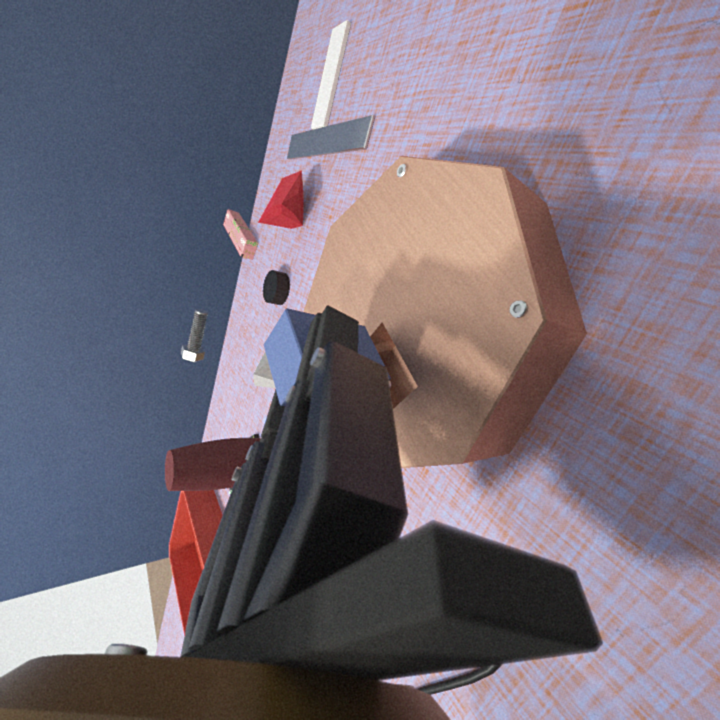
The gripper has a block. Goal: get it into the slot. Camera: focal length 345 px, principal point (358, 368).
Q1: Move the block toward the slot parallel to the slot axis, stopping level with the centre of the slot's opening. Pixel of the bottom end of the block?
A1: (377, 367)
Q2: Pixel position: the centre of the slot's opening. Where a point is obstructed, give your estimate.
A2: (380, 371)
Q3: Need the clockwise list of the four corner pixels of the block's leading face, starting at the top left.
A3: (365, 327), (390, 378), (363, 405), (341, 355)
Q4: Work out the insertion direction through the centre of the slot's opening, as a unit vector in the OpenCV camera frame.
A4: [0.77, 0.05, 0.64]
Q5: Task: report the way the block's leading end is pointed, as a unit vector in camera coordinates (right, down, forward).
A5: [0.75, 0.09, 0.65]
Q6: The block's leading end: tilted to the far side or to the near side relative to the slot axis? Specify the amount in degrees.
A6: 1.1° to the far side
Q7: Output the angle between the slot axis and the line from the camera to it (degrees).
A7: 46.6
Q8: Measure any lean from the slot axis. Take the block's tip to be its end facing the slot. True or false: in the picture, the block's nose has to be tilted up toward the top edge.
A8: True
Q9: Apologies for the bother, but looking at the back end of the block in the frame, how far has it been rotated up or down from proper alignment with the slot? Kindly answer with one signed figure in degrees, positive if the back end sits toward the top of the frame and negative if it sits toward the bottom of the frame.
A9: +2.2°
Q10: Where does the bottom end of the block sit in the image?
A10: (364, 366)
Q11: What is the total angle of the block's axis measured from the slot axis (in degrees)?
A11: 2.4
